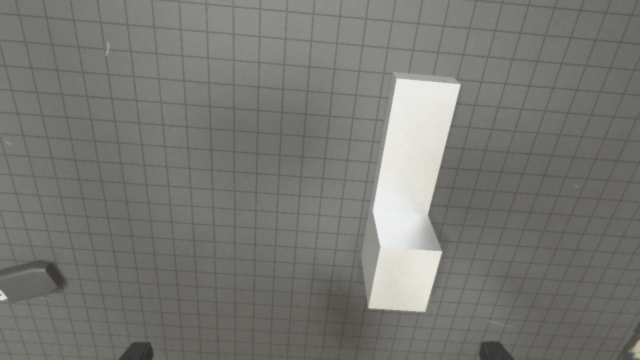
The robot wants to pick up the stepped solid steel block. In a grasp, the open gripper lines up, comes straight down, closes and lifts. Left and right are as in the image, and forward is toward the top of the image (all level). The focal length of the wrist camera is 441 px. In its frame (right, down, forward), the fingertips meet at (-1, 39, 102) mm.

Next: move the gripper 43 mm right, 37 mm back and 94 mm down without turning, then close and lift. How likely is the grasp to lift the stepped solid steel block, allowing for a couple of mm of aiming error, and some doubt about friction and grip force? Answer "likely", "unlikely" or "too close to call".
unlikely

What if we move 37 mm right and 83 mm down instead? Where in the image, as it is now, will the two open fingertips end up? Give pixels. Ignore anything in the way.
(314, 176) and (505, 176)

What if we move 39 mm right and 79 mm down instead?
(318, 181) and (512, 181)

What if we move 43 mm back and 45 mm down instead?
(213, 328) and (420, 327)
